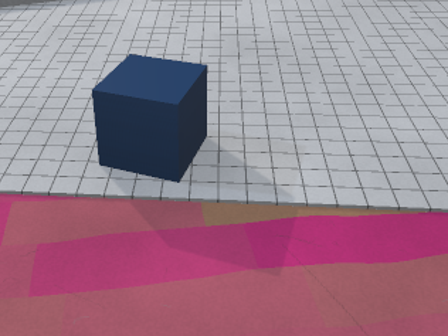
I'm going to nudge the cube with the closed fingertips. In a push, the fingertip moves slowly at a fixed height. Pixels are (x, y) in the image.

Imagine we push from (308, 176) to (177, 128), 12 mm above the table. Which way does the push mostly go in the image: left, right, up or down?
left

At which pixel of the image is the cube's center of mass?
(153, 115)

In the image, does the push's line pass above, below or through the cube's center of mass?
Through it

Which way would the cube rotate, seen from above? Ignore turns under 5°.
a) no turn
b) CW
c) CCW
a
